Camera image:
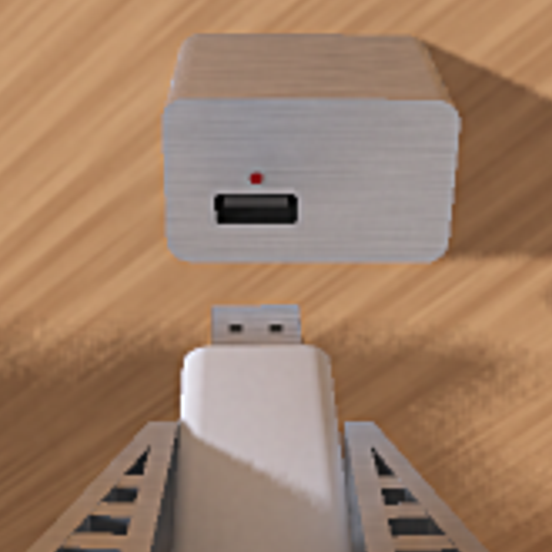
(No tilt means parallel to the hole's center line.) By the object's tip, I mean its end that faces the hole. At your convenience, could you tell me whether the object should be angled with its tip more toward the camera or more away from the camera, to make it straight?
Away
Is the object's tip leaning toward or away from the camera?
It's leaning toward the camera.
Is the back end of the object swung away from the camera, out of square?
Yes
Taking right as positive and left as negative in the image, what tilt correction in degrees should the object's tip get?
2°
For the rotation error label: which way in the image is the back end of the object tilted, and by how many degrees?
Right, 2°
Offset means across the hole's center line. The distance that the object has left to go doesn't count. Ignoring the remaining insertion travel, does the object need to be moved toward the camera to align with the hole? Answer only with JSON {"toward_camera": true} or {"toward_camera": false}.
{"toward_camera": true}
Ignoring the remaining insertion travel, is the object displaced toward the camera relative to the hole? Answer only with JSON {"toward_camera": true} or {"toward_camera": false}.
{"toward_camera": false}
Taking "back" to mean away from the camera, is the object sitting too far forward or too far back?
too far back
